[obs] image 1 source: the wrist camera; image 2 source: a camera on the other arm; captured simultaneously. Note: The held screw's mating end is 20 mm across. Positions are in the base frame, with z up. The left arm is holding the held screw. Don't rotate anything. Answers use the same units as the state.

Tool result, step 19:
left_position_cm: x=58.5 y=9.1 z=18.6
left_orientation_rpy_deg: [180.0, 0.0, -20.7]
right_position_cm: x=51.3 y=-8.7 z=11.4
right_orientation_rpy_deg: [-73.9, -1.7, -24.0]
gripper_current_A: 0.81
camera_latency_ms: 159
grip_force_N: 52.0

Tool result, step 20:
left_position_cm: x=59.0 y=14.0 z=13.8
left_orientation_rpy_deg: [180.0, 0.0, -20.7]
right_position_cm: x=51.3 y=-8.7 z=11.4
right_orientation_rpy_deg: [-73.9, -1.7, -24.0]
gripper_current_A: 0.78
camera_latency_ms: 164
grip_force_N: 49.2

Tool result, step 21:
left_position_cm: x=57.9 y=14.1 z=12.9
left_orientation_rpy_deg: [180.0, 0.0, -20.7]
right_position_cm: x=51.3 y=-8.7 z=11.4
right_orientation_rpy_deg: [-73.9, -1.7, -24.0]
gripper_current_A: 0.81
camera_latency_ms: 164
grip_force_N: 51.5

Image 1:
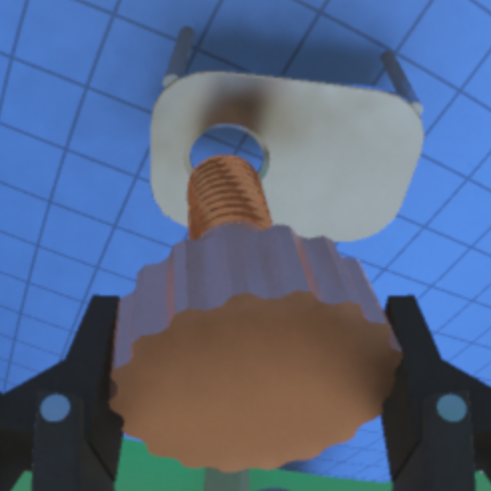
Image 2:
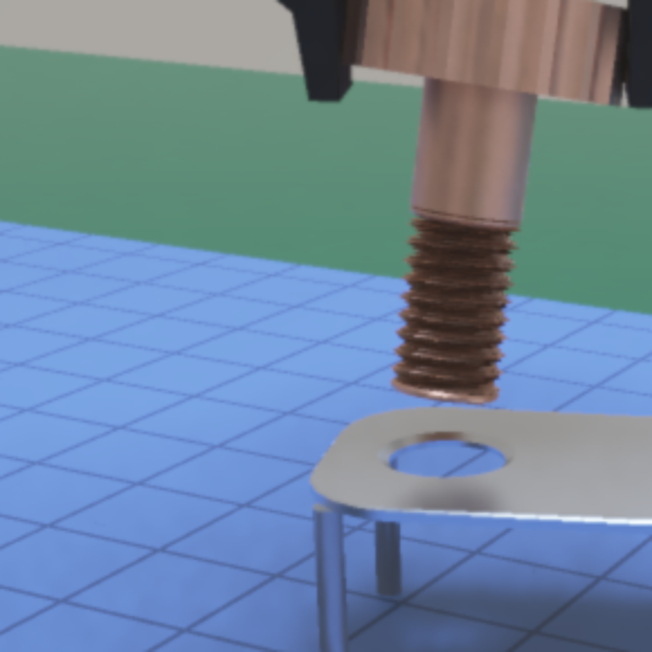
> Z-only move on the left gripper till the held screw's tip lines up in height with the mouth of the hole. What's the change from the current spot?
x=0.0 y=0.0 z=-1.1
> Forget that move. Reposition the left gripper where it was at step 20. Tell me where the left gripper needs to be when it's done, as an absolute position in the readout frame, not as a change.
x=59.0 y=14.0 z=13.8
